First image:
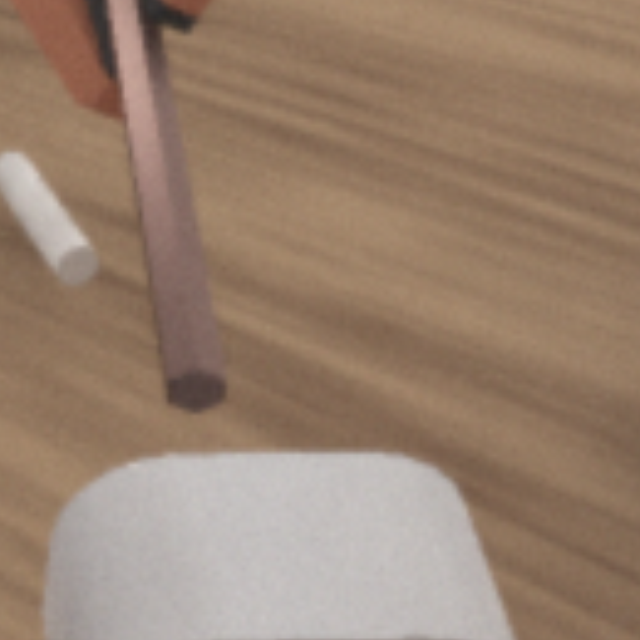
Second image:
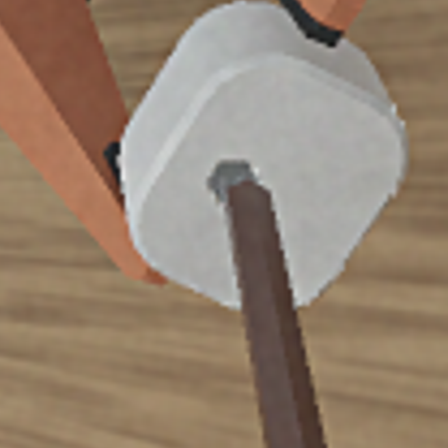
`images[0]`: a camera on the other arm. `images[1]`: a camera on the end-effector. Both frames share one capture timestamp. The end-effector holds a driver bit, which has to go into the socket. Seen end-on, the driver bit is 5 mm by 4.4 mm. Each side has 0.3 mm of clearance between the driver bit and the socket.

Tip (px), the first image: (197, 394)
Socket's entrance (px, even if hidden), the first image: (265, 525)
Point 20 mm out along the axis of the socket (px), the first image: (213, 324)
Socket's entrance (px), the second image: (233, 182)
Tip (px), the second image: (246, 198)
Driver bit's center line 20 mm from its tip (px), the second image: (269, 311)
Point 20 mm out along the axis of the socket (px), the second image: (261, 280)
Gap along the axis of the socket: 11 mm
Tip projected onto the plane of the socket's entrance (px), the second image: (232, 150)
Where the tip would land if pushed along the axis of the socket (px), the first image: (224, 507)
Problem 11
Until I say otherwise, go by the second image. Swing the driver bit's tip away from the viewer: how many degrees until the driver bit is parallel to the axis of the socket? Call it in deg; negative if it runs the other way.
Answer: 1.3
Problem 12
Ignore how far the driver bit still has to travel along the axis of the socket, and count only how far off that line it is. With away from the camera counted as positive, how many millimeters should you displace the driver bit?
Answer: 4 mm
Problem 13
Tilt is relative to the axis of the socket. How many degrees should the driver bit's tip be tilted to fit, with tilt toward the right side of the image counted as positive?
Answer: -2.7°
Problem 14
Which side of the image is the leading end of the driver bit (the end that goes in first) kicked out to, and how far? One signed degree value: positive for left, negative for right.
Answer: -2.7°
